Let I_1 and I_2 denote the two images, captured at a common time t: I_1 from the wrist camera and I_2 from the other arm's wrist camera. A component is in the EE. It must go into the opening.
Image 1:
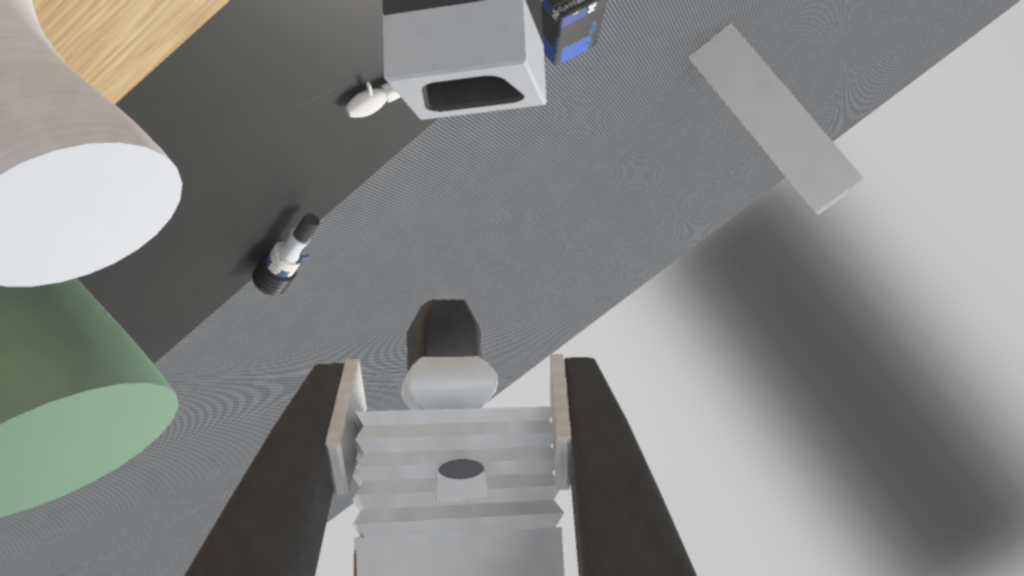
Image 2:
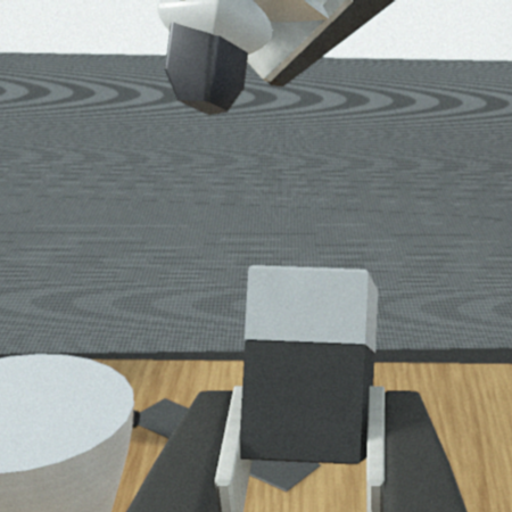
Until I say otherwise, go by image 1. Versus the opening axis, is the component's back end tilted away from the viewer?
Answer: no
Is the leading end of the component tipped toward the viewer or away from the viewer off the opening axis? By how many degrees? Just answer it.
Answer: away, 4°
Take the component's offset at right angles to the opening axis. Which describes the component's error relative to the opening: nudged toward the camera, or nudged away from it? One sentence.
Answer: It's nudged away from the camera.
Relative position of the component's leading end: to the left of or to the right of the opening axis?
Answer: left
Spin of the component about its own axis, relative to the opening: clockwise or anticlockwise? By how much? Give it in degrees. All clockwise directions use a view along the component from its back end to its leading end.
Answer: clockwise, 24°
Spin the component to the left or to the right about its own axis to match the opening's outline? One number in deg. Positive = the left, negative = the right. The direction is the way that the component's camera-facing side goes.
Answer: 24
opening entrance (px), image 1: [468, 93]
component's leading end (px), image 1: [445, 303]
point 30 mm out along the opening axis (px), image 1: [476, 309]
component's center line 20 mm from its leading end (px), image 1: [449, 433]
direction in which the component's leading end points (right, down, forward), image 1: [-0.05, -0.97, 0.24]
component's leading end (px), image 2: [205, 107]
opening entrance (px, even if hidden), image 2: [317, 277]
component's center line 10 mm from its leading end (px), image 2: [213, 39]
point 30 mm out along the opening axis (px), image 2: [328, 56]
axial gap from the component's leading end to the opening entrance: 25 mm
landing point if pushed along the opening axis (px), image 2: [195, 281]
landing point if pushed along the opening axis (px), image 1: [440, 146]
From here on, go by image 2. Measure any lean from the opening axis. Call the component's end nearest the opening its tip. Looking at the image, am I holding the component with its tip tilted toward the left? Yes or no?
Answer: Yes
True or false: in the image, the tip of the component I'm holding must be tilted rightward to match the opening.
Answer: True
